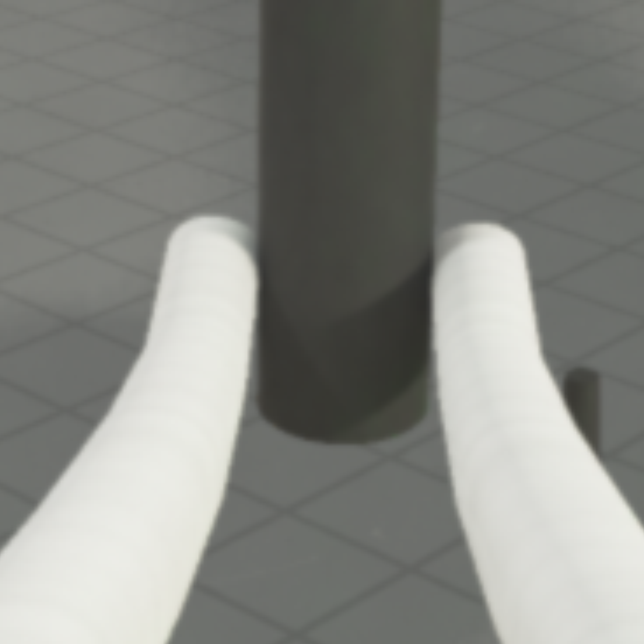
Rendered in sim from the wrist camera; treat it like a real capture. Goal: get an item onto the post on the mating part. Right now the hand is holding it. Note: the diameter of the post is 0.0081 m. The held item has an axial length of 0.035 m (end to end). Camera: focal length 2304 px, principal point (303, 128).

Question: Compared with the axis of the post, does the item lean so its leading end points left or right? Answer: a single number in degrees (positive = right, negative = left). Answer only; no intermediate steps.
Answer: 0
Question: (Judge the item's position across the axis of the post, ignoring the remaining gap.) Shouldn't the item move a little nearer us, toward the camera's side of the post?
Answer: No
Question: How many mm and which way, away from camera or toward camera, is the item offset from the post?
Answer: 11 mm toward the camera.
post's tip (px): (582, 375)
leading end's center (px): (342, 406)
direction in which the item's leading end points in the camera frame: [-0.01, 0.94, 0.34]
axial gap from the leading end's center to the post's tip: 2 mm
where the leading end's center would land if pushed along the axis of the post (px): (341, 434)
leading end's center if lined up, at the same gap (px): (583, 348)
